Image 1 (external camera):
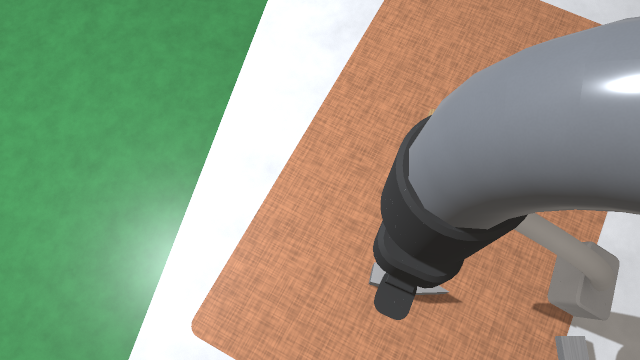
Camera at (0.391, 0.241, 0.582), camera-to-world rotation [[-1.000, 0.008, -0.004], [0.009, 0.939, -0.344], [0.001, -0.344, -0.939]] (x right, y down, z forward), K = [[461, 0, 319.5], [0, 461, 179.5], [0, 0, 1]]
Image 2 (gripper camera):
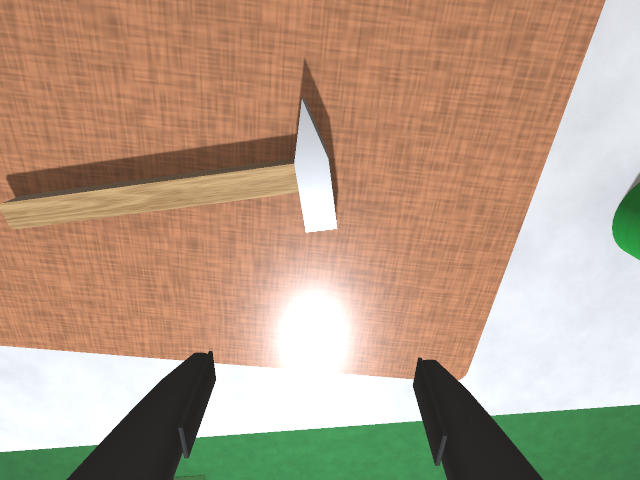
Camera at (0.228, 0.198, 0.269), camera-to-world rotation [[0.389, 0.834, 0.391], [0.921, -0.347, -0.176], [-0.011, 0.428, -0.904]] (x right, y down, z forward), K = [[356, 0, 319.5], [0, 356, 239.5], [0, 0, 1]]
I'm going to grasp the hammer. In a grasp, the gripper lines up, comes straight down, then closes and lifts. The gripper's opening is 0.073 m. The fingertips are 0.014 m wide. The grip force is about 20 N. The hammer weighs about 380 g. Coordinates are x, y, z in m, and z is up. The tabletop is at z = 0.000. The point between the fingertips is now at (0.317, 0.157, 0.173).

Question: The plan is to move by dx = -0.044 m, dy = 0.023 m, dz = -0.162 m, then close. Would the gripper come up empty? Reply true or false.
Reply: false

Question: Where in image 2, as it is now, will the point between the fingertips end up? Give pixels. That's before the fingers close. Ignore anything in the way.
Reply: (325, 146)

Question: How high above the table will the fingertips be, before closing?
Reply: 0.010 m
